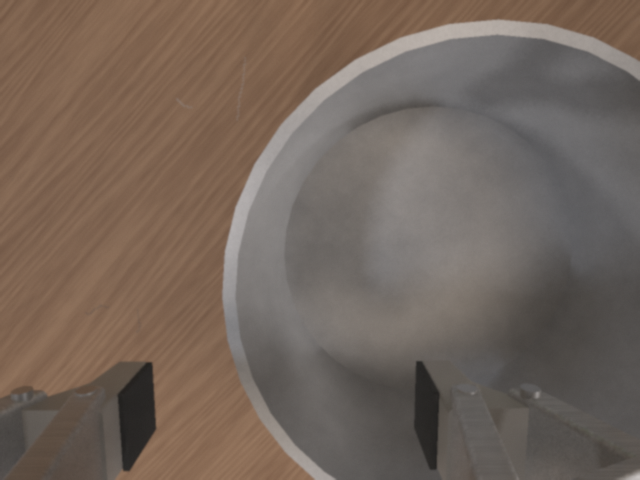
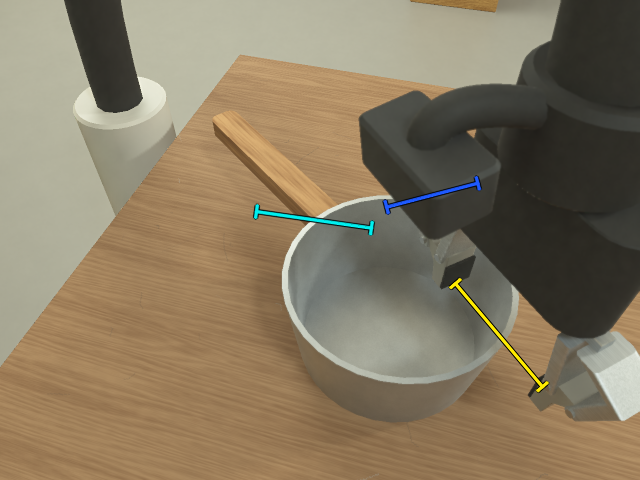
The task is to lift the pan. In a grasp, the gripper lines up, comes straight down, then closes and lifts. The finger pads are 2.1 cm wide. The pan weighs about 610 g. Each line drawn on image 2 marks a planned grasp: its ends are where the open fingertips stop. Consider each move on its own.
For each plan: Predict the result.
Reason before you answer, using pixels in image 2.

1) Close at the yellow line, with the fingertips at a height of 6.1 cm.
Open fingertips: [455, 283] and [542, 386]
Way in: clear.
The fingers overlap it by 0.7 cm from their tips.
Width at the pads: 1.6 cm
Once gripped, the pads press on it about 10° from head-on.
Weight: about 610 g
Center of mass: [382, 305], 7.7 cm horizontally from the middle of where it's gripped
That's more twist than the pads can resist.
Answer: It swings in the fingers, since they grip too far from its center of mass.

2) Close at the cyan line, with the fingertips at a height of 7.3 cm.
Open fingertips: [256, 211] and [371, 228]
Way in: clear.
Between the pads: nothing. They close 0.5 cm short of it.
Answer: The fingers miss it, and close on air.
